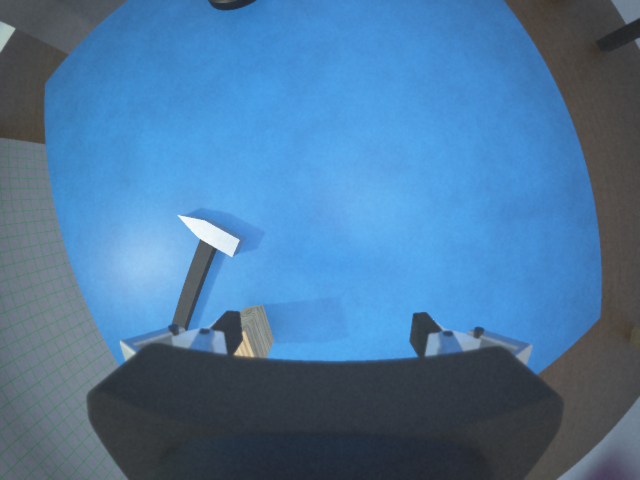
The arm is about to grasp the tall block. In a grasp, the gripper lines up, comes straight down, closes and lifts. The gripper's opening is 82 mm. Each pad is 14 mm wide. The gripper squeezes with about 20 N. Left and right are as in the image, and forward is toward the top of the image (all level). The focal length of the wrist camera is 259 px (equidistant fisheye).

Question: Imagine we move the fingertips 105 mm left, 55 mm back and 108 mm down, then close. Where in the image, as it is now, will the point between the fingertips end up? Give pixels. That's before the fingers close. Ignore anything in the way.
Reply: [219, 323]

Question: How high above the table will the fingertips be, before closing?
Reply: 52 mm

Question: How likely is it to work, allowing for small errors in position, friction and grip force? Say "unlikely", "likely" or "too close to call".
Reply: unlikely
